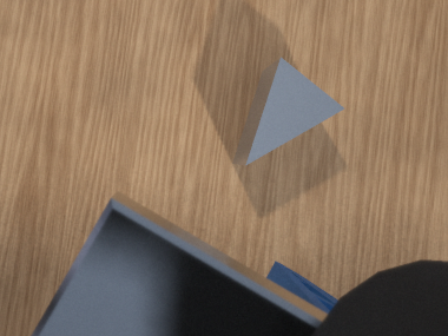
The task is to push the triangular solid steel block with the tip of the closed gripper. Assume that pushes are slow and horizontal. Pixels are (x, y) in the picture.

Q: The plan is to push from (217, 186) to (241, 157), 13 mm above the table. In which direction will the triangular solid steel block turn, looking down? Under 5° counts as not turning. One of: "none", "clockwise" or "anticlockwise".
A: none
